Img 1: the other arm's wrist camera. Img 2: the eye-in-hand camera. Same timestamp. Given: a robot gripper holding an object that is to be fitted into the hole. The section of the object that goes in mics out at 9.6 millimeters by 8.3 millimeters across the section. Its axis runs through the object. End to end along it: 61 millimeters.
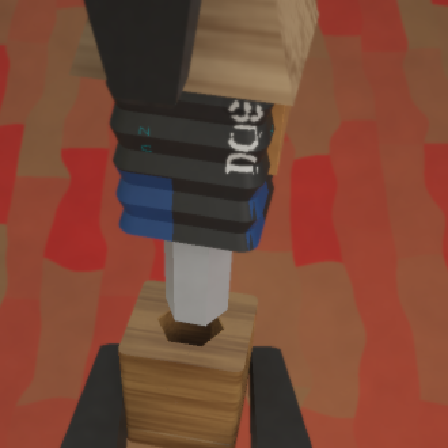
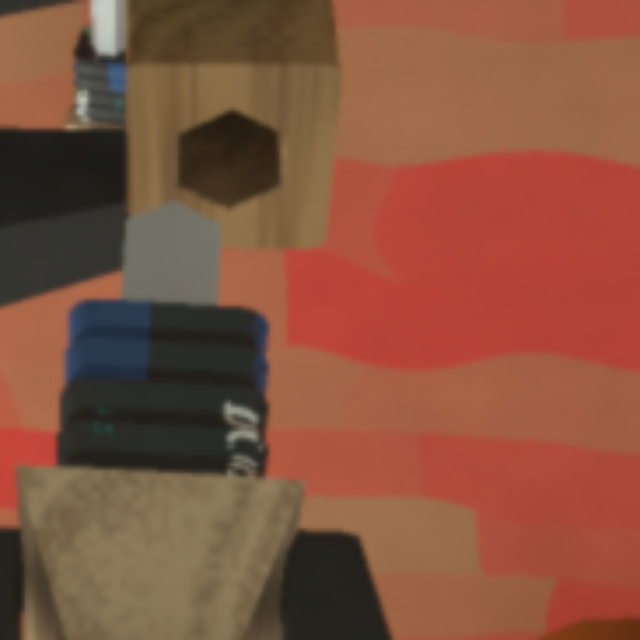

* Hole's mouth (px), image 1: (190, 323)
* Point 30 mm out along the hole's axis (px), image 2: (242, 395)
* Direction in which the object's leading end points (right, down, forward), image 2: [0.02, -0.81, 0.59]

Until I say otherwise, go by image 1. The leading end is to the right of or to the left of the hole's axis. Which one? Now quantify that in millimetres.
Right, 0.8 mm

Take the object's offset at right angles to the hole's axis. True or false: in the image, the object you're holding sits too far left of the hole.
False
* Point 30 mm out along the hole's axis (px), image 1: (195, 155)
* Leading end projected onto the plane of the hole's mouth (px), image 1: (195, 347)
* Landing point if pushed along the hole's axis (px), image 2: (171, 177)
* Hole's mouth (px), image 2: (230, 161)

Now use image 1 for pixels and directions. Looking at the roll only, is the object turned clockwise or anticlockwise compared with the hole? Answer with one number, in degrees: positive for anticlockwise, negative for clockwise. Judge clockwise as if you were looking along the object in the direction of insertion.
-2

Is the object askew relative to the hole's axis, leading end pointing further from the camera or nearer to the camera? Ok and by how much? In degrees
Further, 3 degrees

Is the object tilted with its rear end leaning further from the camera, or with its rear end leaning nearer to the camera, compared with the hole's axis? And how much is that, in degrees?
Nearer, 3 degrees

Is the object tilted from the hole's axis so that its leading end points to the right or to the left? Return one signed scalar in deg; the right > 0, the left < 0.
0

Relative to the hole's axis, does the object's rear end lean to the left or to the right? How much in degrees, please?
0 degrees
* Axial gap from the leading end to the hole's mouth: 8.9 mm
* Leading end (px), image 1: (196, 305)

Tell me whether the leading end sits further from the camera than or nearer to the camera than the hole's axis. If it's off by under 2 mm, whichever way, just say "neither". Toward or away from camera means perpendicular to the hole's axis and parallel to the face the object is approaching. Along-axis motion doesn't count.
Nearer

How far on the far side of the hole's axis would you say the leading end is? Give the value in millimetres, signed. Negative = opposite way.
-5.6
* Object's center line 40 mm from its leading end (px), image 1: (202, 20)
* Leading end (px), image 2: (172, 241)
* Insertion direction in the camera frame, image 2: [-0.03, -0.81, 0.58]
